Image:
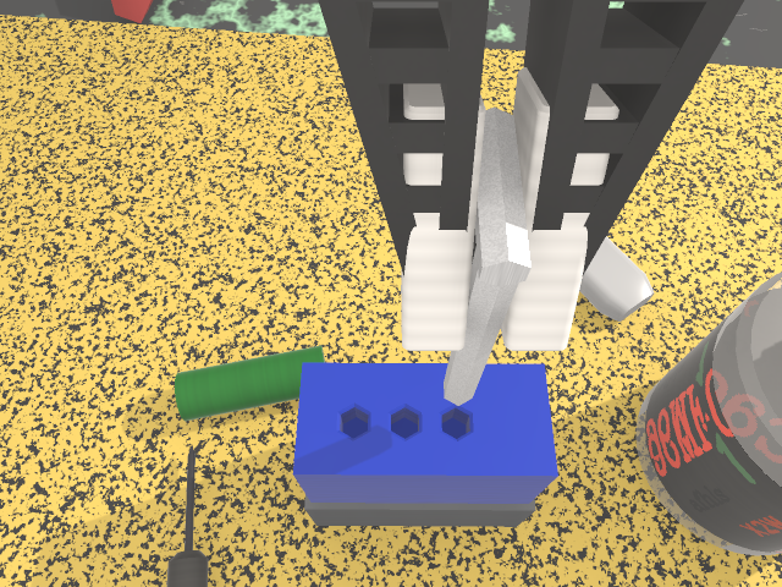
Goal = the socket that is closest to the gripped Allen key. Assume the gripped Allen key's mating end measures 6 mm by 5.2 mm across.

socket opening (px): (456, 422)
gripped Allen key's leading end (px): (457, 390)
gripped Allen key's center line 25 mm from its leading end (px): (473, 340)
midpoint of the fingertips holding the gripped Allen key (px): (478, 318)
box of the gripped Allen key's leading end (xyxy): [443, 376, 472, 405]
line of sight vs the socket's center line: 18°
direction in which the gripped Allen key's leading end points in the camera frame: [0.00, 0.45, 0.89]
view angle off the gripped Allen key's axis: 18°
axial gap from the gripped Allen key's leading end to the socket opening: 11 mm
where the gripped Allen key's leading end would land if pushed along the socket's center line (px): (452, 409)
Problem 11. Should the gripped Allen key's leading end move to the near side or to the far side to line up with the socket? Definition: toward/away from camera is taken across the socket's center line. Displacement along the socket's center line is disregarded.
near side
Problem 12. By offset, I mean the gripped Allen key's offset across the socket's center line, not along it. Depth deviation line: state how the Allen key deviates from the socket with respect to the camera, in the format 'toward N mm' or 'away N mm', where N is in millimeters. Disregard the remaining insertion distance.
away 2 mm
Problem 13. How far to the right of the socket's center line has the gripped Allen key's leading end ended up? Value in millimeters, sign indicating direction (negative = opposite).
-1
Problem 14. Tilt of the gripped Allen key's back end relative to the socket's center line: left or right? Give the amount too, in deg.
1° right
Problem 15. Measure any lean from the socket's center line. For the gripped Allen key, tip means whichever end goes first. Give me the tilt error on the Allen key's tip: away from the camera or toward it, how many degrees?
Away from the camera, 2°
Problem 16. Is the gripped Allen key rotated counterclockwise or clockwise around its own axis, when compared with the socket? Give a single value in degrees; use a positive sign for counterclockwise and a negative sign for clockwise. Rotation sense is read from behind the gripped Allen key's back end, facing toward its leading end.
0
